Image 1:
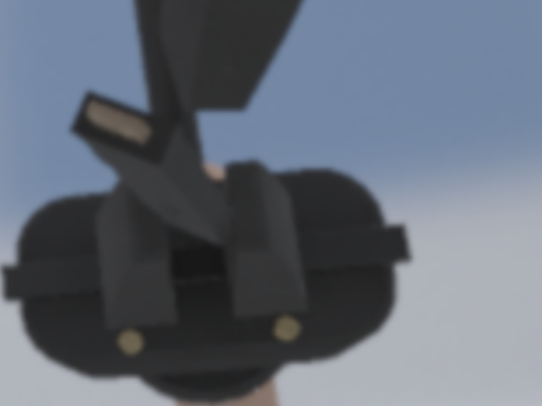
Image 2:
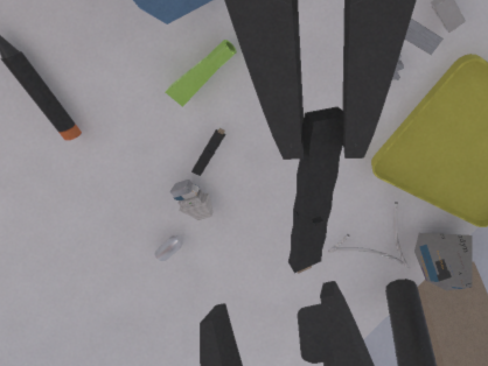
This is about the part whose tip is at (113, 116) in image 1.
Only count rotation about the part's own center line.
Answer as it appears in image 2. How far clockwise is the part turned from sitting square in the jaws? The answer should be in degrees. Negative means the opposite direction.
-30.3

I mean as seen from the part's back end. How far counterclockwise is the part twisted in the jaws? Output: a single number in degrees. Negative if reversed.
30.3

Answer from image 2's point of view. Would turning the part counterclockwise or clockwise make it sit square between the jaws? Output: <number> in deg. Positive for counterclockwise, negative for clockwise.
-30.3

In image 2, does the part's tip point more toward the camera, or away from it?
Away

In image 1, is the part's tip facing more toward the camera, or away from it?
Toward

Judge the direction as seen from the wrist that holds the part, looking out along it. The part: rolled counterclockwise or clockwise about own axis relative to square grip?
Counterclockwise
